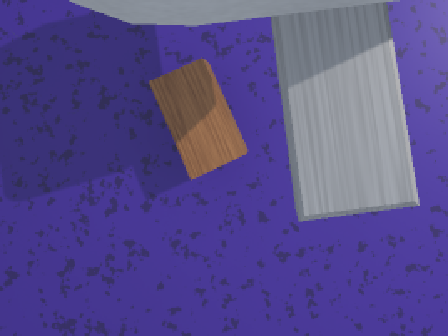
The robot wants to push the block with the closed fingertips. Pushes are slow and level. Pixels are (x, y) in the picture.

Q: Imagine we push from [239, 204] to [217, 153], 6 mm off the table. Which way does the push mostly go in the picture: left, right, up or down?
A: up

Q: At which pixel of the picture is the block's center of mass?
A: [200, 117]

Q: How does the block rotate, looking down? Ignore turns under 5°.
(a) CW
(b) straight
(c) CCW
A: b
